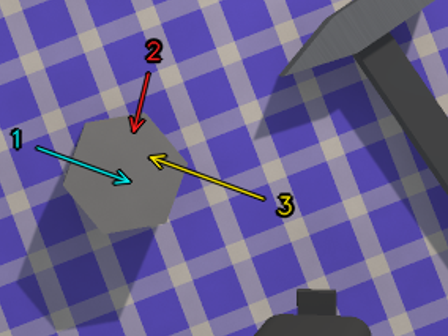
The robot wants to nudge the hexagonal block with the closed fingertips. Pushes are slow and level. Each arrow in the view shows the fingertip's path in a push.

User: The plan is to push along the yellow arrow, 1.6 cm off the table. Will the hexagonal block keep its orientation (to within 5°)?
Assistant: No

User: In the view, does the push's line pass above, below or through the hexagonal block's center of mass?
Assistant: Above it

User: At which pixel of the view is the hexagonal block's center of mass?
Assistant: (124, 171)
